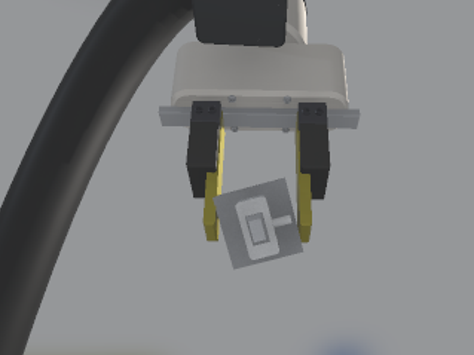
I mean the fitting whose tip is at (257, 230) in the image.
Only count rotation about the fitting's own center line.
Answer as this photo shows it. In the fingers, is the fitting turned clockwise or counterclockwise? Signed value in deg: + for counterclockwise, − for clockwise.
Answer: +15
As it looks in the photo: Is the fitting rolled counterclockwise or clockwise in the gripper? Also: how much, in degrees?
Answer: Counterclockwise, 15°
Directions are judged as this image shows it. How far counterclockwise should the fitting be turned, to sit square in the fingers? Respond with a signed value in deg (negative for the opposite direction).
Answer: -15
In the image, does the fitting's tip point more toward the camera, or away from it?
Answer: Toward
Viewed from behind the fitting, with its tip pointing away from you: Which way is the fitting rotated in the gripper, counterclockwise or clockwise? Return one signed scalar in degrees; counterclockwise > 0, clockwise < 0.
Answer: -15
